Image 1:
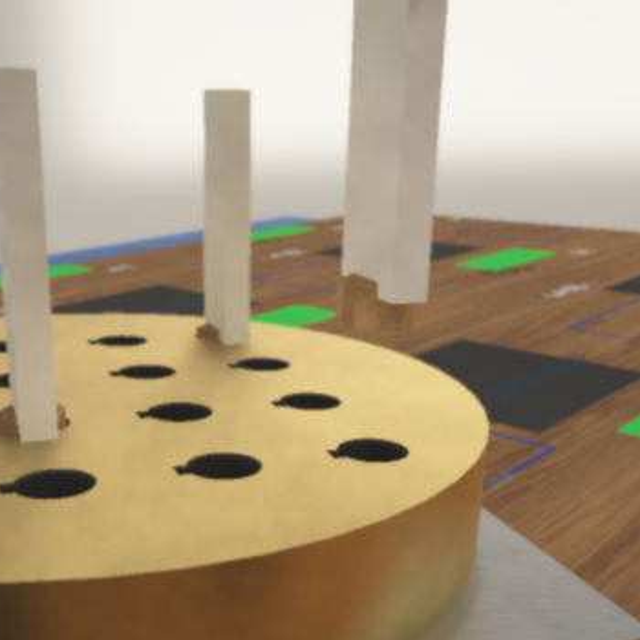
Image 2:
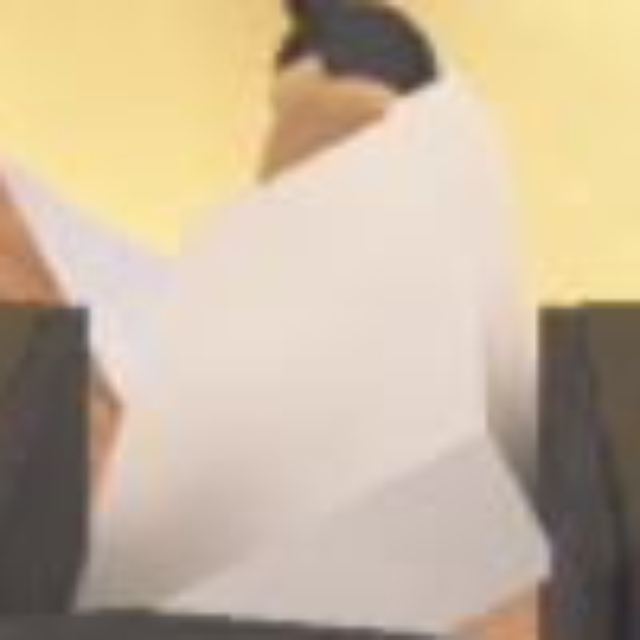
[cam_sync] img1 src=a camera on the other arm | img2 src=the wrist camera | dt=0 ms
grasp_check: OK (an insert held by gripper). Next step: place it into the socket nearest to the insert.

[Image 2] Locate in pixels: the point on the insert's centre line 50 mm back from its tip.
(325, 388)
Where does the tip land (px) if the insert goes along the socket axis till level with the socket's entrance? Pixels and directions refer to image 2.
(357, 81)
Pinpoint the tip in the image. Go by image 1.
(380, 325)
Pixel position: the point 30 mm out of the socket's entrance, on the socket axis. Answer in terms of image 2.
(345, 172)
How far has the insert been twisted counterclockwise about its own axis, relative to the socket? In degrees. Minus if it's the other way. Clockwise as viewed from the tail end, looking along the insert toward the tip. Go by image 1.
0
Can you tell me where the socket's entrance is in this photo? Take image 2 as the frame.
(355, 81)
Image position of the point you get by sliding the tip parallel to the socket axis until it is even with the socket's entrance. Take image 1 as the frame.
(372, 449)
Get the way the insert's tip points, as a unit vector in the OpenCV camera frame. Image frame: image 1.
[-0.04, 0.94, 0.33]
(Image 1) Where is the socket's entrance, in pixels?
(372, 450)
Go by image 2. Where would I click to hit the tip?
(348, 162)
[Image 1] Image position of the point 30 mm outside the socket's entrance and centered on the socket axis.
(380, 311)
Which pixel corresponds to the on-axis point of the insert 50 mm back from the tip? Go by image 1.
(395, 61)
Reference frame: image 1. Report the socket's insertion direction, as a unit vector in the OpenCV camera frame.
[-0.04, 0.94, 0.33]
